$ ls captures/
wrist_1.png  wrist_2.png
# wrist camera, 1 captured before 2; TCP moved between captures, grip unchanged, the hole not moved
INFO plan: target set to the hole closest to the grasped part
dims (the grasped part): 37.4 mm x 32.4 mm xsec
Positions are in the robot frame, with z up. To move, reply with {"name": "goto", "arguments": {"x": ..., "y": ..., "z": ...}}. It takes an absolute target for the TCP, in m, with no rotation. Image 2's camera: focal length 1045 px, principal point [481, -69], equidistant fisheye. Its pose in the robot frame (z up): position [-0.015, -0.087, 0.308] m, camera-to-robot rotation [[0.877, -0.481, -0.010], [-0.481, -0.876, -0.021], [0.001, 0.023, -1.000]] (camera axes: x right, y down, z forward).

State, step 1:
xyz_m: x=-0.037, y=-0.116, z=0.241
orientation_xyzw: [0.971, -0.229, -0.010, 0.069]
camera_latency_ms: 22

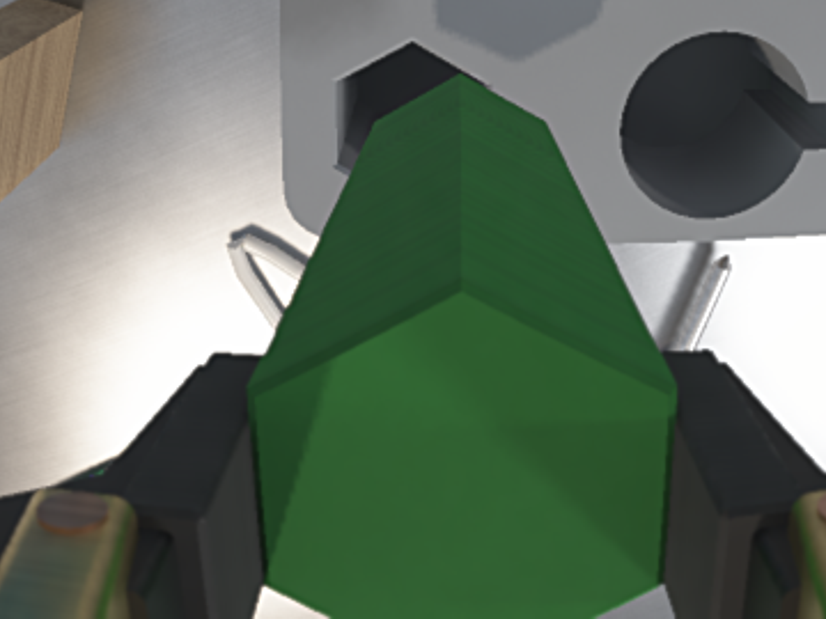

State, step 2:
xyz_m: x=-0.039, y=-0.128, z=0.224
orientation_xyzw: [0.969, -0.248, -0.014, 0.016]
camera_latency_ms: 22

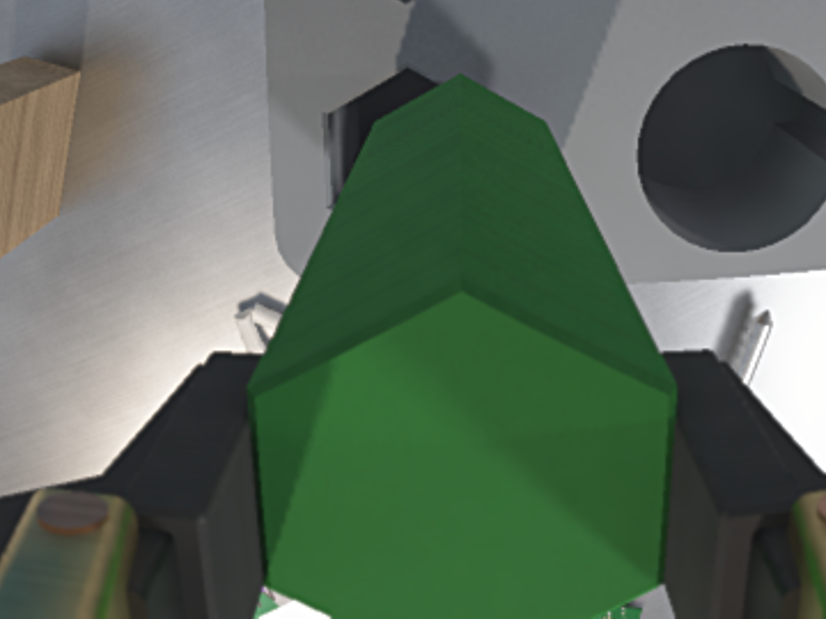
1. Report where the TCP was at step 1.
x=-0.037, y=-0.116, z=0.241

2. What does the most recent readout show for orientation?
[0.969, -0.248, -0.014, 0.016]

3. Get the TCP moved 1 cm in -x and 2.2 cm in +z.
{"name": "goto", "arguments": {"x": -0.049, "y": -0.128, "z": 0.246}}
